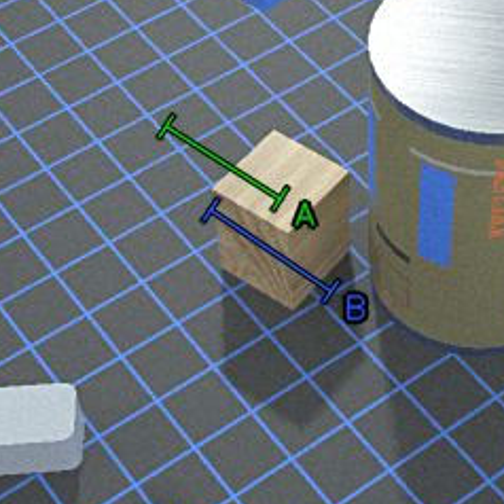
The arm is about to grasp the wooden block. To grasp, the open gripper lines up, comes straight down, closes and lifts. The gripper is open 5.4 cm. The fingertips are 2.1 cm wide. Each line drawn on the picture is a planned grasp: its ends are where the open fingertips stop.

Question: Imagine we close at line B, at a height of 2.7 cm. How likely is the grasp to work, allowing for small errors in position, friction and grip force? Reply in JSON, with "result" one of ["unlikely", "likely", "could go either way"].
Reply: {"result": "likely"}
